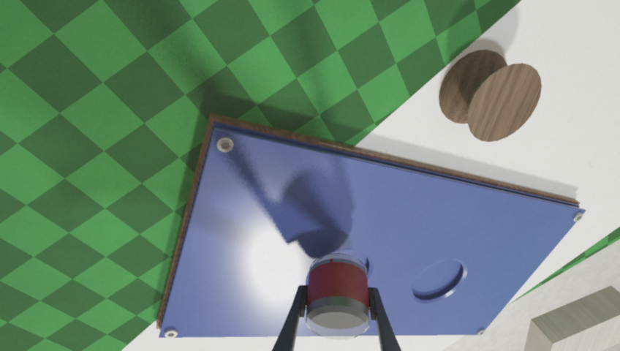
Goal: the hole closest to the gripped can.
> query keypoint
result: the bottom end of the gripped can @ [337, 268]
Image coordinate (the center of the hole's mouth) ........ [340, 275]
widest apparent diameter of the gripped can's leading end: 49 px
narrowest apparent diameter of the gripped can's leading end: 29 px
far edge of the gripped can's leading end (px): [344, 282]
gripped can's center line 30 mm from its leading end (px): [337, 323]
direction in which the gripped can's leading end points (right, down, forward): [0.07, -0.65, 0.76]
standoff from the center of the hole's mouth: 11.8 mm
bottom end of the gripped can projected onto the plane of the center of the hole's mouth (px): [330, 252]

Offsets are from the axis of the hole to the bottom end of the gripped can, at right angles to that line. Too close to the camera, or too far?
Too close.

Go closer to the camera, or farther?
Farther.

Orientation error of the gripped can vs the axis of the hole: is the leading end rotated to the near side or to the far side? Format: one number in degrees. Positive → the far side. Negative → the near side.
-1.3

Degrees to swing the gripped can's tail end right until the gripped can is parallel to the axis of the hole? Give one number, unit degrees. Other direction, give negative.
+20.5
